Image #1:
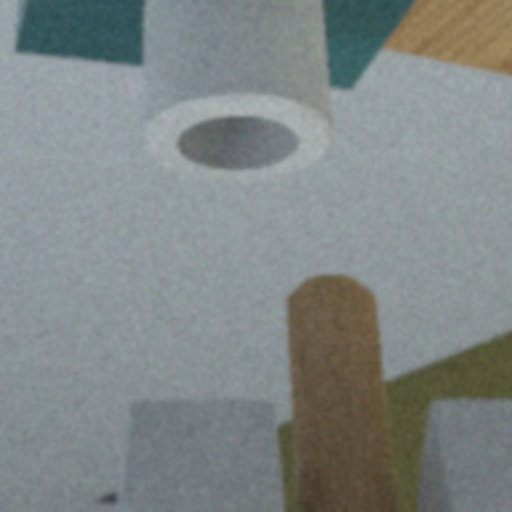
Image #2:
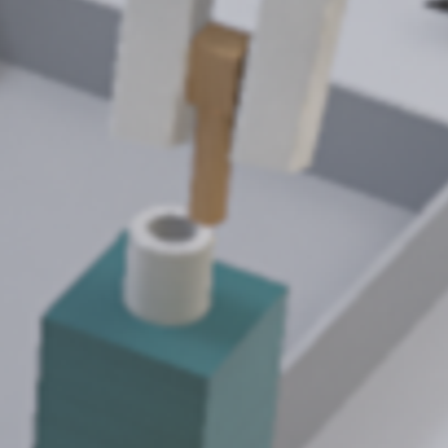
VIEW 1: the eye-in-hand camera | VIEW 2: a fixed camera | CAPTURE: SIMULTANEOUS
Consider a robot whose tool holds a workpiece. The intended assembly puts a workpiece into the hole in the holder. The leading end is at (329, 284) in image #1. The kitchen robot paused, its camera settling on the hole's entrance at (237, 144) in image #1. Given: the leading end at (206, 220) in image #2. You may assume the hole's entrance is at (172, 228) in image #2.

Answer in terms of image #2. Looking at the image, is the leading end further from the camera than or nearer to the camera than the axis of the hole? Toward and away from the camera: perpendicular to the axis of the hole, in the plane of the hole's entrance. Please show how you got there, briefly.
Image #2: leading end at (206, 220), hole at (172, 228)
Image #1: leading end at (329, 284), hole at (237, 144)
Let g be the gap along the axis, d the offset away from image #2's camera, and s the offset to the right in image #2
s ≈ 5.5 mm
In image #2 it looks 1.9 mm out along the axis: 0.83 g + 0.55 d = 1.9
In image #1 it looks 10.6 mm out along the axis: 0.9 g - 0.43 d - 0.05 s = 10.6
Solving: g = 8.0 mm, d = -8.6 mm
Answer: nearer
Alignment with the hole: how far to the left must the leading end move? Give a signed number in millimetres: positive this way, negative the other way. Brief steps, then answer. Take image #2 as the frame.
Leading end at (206, 220), hole at (172, 228)
Gap along the axis ≈ 8.0 mm
Pushed straight in, it lands at (203, 260)
Its miss has a component of 33.2 px to the right
Scale that way ≈ 6.0 px/mm
Offset = 33.2 / 6.0 = 5.5 mm
Answer: 5.5
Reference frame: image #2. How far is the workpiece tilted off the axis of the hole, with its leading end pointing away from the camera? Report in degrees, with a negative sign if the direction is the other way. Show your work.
Leading end at (206, 220)
30 mm back along its center line: (221, 65)
If it were straight, that would be at (221, 65)
The difference has a component of 0.6 px further from the camera
At about 3.18 px/mm, that's 0.6 / 3.18 = 0.2 mm
Its back end leans asin(0.2 / 30) = 0° that way
Answer: 0
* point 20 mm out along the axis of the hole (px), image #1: (247, 427)
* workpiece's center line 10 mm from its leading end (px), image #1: (340, 424)
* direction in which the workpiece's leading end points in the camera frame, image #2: [-0.03, 0.89, 0.46]
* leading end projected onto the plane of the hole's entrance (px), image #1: (321, 185)
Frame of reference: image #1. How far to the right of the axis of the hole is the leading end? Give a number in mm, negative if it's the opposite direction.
6.3
